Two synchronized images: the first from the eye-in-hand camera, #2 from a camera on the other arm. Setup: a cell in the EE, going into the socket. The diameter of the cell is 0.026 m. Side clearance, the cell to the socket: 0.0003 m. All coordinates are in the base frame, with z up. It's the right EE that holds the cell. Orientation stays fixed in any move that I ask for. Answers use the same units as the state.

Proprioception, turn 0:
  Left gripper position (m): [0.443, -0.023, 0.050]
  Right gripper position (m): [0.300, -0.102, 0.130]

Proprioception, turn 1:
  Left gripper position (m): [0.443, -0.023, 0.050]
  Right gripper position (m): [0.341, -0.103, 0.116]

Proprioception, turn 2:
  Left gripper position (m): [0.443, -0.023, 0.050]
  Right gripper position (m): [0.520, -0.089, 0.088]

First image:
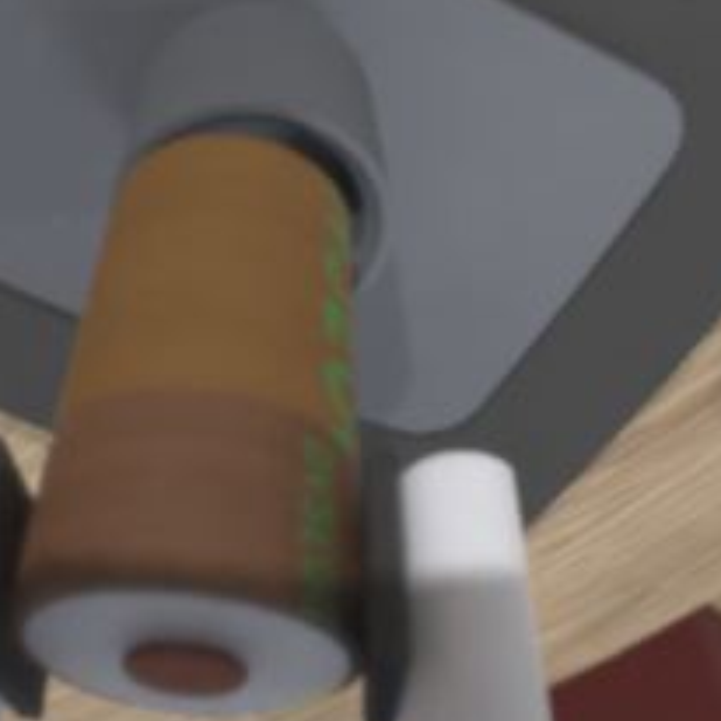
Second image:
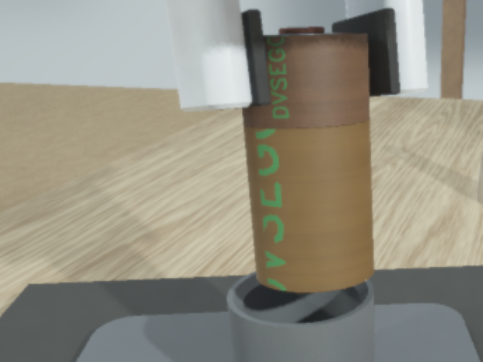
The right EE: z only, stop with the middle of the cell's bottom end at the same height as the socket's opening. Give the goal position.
[0.520, -0.089, 0.083]

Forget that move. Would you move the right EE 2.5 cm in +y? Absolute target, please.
[0.520, -0.064, 0.088]
